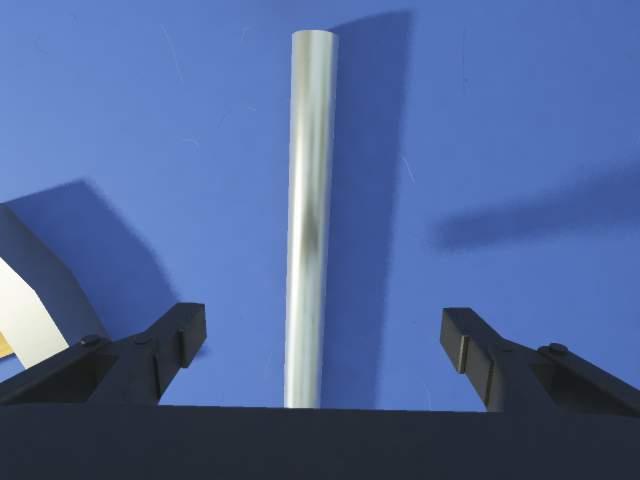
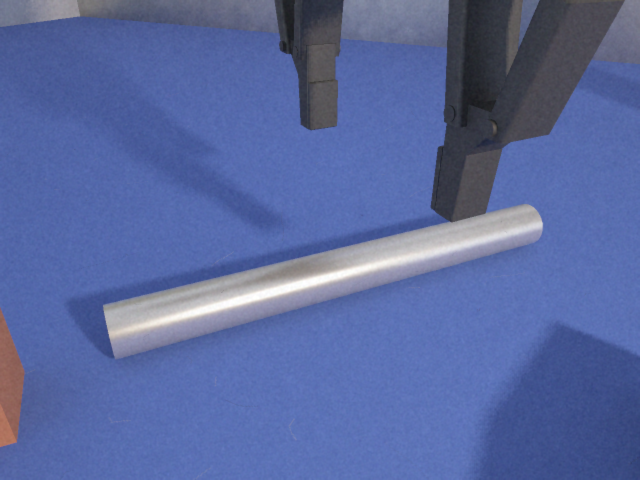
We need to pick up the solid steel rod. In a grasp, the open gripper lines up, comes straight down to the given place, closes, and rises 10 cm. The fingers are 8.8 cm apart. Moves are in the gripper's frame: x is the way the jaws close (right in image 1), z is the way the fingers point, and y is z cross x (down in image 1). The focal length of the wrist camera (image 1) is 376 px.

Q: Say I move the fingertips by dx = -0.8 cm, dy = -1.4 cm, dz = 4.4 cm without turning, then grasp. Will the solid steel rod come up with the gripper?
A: Yes
